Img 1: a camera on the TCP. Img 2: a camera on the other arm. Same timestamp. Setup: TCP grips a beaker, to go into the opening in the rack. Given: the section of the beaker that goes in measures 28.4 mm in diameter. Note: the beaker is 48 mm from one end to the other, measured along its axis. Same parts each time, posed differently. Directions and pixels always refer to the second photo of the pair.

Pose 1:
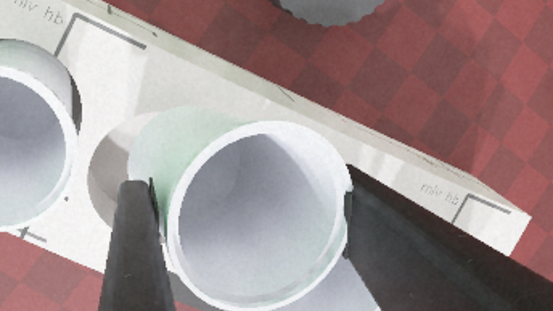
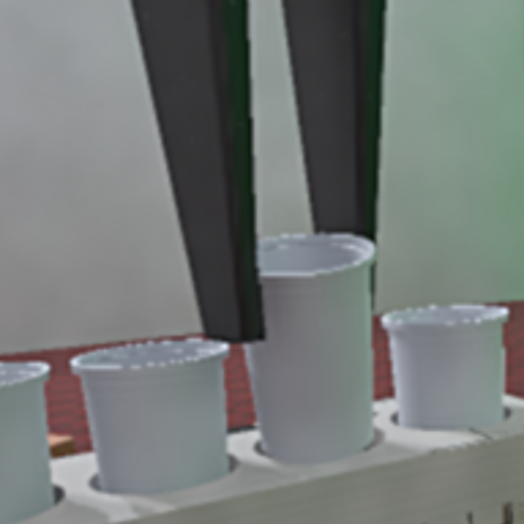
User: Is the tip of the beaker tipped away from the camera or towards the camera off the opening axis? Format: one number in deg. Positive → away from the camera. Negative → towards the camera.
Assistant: 12

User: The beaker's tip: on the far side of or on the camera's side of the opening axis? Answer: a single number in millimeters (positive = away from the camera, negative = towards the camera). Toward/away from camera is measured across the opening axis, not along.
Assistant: -8.0

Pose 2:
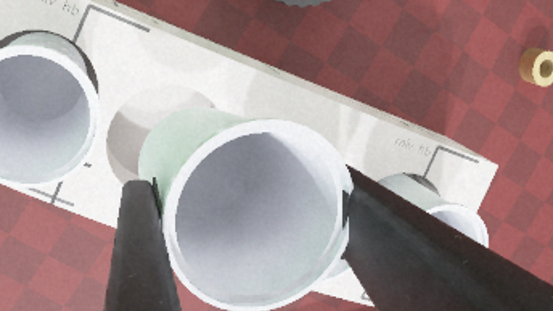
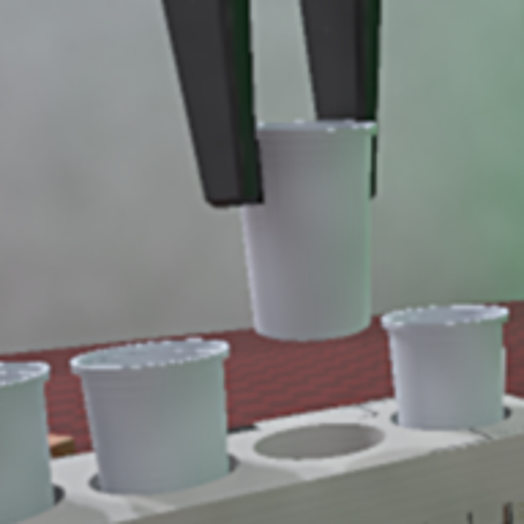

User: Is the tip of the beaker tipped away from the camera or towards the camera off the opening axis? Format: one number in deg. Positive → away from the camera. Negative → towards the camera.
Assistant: 8

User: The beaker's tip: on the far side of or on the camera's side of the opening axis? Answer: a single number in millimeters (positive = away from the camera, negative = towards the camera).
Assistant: -5.5

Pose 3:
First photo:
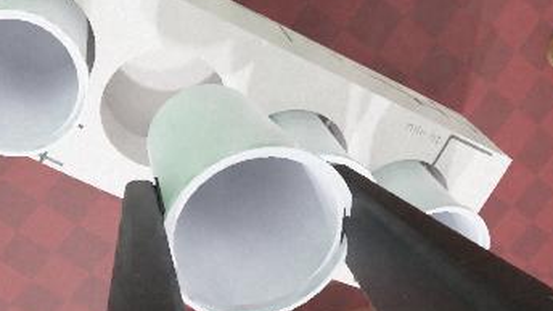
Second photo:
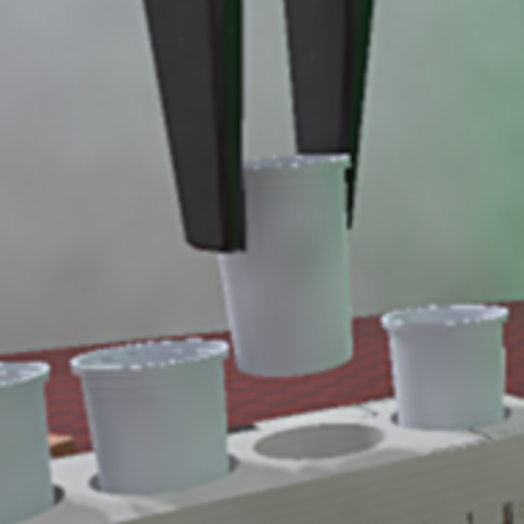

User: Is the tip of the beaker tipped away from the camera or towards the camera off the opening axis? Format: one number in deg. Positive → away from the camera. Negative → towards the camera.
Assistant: 6

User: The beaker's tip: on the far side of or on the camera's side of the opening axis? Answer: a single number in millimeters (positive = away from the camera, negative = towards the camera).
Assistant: -7.7
